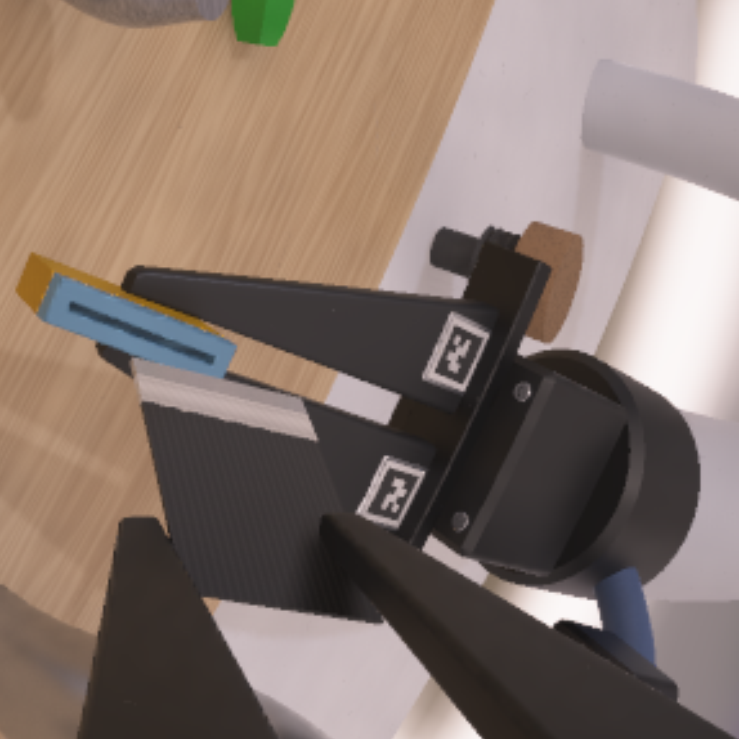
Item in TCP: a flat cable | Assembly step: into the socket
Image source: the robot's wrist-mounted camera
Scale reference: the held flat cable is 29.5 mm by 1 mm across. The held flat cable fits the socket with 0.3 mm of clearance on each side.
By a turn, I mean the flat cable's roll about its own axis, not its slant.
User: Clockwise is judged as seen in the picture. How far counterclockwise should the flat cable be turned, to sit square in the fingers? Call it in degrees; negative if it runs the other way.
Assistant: 15
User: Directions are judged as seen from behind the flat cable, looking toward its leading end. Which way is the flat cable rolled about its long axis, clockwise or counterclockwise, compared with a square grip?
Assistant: Clockwise
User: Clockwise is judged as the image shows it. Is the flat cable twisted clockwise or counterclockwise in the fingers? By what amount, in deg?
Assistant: 15° clockwise
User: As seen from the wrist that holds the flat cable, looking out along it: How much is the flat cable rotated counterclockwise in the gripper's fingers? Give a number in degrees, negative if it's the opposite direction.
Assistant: -15
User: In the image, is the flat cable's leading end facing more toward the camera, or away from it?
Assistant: Away
